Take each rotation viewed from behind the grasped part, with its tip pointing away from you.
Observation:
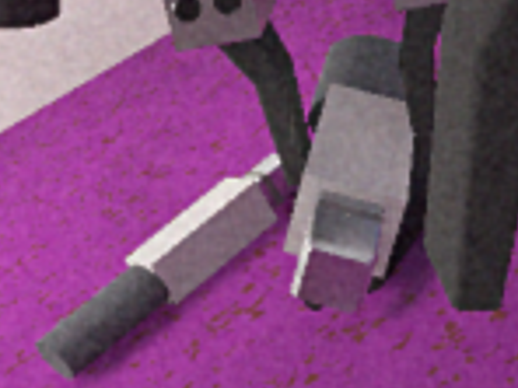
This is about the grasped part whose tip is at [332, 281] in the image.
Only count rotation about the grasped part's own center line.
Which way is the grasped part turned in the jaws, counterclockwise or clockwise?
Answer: Counterclockwise
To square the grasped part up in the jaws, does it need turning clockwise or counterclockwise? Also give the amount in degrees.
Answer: Clockwise, 25 deg
